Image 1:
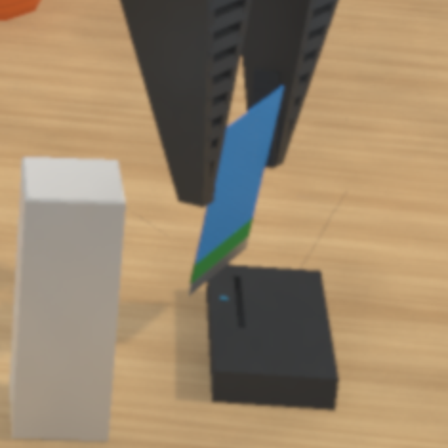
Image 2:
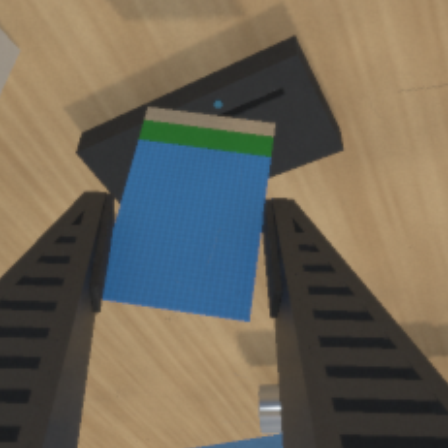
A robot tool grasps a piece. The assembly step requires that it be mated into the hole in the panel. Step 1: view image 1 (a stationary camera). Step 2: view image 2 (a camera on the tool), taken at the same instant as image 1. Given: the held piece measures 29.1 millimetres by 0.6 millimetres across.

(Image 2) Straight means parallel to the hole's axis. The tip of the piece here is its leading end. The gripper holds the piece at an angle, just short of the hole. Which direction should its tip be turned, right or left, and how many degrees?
Left, 6 degrees
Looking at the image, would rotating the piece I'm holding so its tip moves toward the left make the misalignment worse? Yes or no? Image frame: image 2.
No
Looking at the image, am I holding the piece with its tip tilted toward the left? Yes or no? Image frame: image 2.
No
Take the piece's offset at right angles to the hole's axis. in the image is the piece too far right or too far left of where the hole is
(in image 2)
too far left
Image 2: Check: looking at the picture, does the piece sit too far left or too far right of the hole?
Too far left
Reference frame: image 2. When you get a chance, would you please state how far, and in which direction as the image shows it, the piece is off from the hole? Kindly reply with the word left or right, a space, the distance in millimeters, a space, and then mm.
left 3.4 mm
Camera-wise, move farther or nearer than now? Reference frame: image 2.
Farther
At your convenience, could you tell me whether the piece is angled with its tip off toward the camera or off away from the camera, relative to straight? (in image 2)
Toward
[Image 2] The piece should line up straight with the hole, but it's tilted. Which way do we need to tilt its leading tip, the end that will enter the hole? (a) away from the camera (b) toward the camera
a
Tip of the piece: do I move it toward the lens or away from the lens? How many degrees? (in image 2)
Away from the lens, 10°
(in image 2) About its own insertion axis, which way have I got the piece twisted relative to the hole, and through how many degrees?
Clockwise, through 31 degrees.
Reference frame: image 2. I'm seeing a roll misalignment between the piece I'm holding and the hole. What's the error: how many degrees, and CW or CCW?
31° CW
